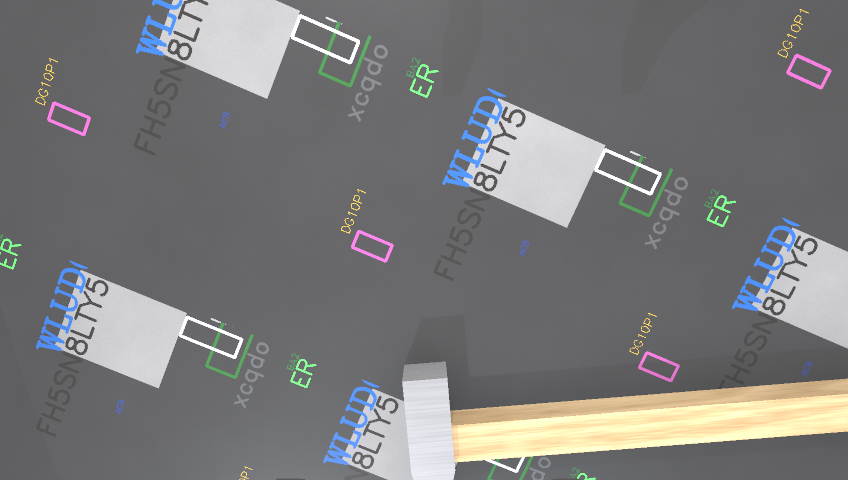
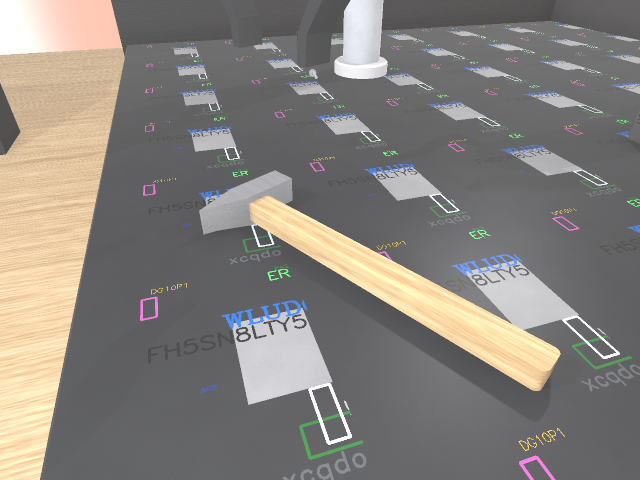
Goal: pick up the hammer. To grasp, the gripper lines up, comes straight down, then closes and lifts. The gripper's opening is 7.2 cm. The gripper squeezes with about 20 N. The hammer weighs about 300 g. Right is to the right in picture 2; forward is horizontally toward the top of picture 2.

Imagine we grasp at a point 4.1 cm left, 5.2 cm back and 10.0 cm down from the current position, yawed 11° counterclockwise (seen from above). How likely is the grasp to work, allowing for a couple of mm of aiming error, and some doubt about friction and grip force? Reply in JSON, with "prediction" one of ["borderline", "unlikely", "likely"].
{"prediction": "borderline"}
